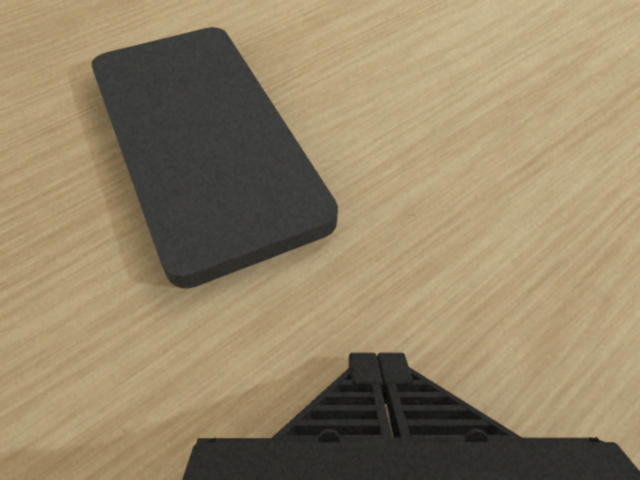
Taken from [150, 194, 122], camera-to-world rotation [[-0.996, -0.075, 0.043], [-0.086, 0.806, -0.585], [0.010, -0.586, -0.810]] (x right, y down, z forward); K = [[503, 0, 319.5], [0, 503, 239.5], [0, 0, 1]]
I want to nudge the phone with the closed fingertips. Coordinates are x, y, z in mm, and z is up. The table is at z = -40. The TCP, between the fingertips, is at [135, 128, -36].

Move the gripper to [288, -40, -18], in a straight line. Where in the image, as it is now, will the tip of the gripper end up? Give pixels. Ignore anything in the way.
[85, 9]

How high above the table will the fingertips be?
22 mm

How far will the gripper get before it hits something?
About 54 mm

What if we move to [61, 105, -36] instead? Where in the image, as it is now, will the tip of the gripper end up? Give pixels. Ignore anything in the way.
[589, 317]

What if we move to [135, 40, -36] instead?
[380, 169]
